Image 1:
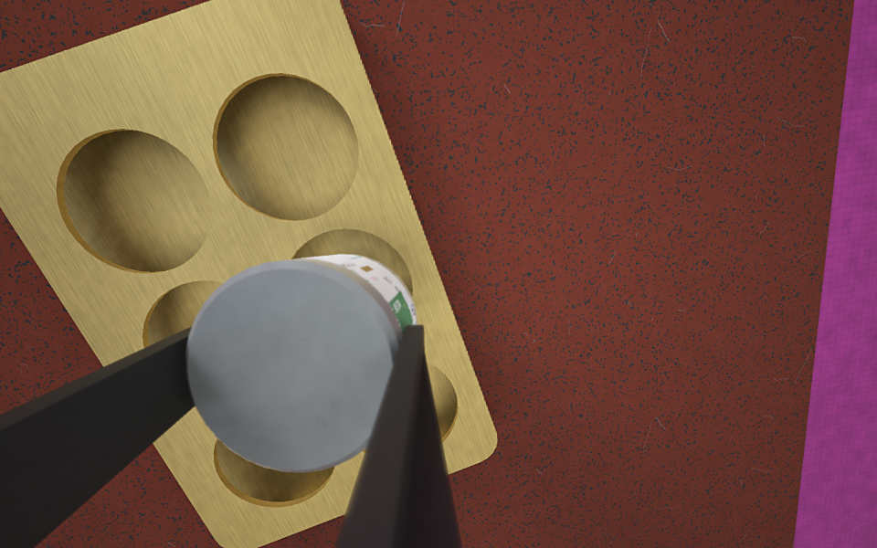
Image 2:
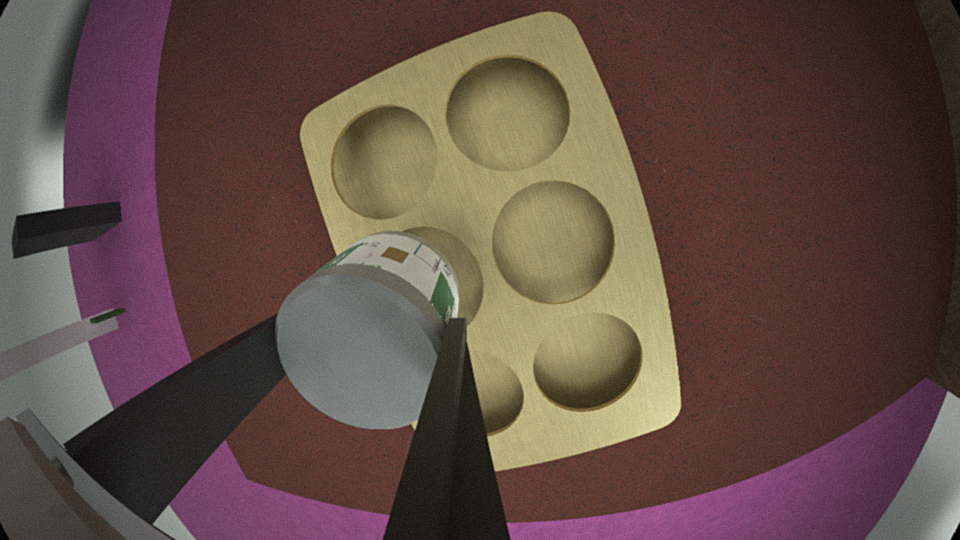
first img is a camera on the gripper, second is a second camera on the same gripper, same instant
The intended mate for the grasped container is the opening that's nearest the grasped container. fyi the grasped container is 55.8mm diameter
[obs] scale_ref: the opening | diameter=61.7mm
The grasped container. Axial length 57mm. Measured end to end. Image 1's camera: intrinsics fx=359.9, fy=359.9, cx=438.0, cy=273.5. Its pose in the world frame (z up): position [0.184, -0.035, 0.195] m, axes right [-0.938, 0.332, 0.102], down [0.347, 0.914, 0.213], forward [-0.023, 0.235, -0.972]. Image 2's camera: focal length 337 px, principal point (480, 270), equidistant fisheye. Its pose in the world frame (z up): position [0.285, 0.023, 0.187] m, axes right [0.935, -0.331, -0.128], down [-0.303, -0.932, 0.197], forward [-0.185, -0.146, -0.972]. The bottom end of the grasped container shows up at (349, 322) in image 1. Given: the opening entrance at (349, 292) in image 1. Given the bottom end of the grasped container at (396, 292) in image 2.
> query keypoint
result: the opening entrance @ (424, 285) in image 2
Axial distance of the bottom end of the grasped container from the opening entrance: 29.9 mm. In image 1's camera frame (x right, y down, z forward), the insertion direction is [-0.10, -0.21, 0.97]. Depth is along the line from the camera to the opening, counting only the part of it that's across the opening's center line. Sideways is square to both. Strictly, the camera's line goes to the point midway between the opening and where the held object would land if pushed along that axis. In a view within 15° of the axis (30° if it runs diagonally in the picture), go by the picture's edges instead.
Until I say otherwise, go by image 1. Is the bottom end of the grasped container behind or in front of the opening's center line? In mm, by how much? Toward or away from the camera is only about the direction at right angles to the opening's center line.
behind, 2 mm
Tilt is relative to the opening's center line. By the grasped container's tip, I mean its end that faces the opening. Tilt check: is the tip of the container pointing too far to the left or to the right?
right
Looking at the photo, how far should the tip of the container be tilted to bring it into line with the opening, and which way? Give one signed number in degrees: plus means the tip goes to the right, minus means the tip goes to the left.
-10°
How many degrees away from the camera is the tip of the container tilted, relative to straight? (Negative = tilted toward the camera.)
4°
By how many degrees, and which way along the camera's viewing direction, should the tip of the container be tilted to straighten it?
4° toward the camera
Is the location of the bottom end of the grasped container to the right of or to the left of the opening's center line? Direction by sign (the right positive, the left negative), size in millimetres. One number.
6
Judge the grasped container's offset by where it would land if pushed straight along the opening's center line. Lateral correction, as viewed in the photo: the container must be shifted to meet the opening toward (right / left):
Left
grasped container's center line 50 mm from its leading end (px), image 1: (300, 362)
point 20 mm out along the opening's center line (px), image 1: (342, 304)
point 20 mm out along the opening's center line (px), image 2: (412, 296)
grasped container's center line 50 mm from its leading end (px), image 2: (359, 354)
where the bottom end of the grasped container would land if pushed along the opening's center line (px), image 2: (416, 277)
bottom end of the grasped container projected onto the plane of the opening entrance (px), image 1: (358, 301)
